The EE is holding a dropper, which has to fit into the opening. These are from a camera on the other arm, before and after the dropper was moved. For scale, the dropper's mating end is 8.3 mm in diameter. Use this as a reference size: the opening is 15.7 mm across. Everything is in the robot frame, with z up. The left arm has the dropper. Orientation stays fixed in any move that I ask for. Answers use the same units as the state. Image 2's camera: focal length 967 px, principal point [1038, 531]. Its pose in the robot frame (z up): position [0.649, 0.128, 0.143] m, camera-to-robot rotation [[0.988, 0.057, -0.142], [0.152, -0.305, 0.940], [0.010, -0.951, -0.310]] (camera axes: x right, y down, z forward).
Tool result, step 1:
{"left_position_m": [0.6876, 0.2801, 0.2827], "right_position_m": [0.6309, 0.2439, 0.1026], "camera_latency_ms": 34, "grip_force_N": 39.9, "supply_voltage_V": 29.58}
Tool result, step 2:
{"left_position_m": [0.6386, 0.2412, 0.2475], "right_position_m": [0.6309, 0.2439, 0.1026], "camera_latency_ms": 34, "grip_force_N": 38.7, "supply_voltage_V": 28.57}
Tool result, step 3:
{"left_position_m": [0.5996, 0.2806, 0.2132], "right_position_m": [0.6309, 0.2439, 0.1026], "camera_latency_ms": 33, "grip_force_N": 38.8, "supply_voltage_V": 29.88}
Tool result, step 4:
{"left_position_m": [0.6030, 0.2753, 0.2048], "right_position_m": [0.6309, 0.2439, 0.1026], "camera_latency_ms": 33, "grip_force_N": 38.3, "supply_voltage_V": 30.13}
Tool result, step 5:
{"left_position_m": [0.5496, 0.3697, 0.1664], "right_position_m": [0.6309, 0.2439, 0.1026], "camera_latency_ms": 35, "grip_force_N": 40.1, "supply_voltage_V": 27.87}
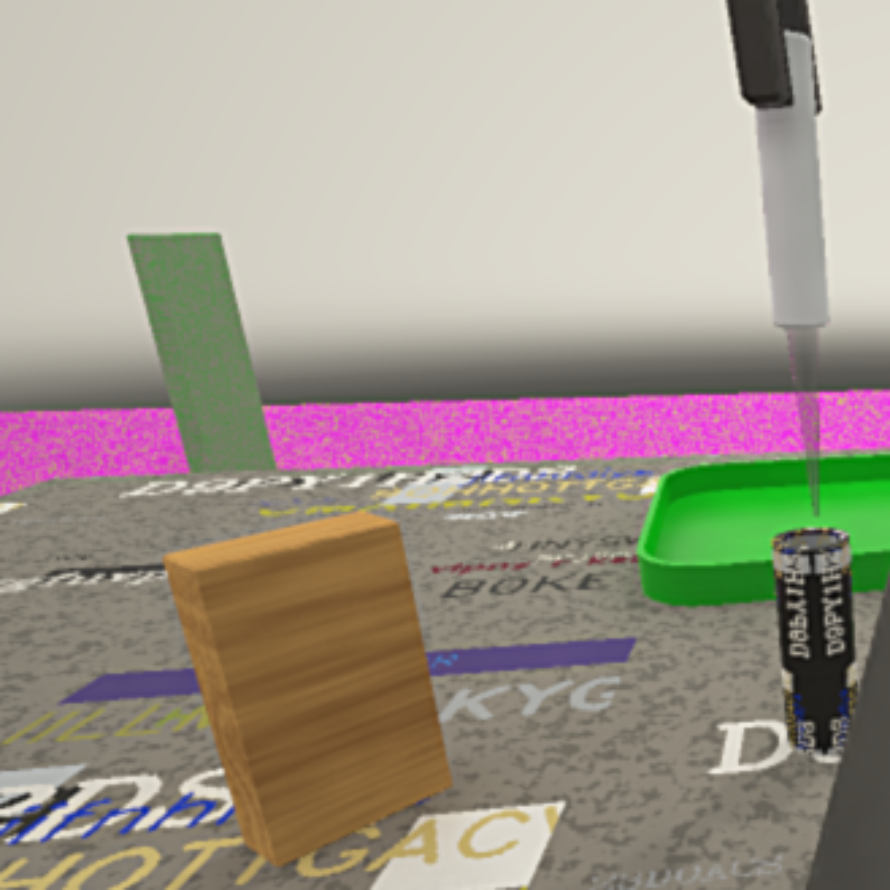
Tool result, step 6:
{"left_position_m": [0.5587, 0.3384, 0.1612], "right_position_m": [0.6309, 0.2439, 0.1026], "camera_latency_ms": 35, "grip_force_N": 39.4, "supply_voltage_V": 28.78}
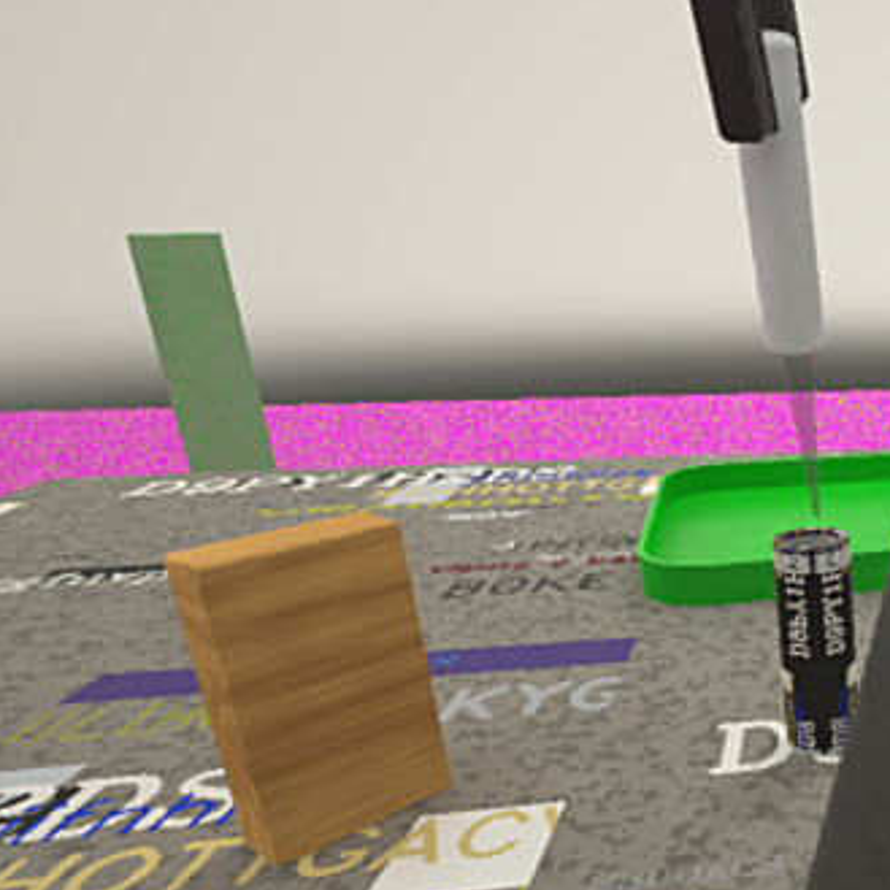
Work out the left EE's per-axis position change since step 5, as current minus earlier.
[0.0091, -0.0313, -0.0052]
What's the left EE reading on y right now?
0.3384 m
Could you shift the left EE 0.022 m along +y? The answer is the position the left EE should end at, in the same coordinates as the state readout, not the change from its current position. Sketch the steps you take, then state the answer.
Now at [0.5587, 0.3384, 0.1612]
Move by [0.0000, 0.0220, 0.0000]
x: 0.5587 + 0.0000 = 0.5587
y: 0.3384 + 0.0220 = 0.3604
z: 0.1612 + 0.0000 = 0.1612
Answer: [0.5587, 0.3604, 0.1612]
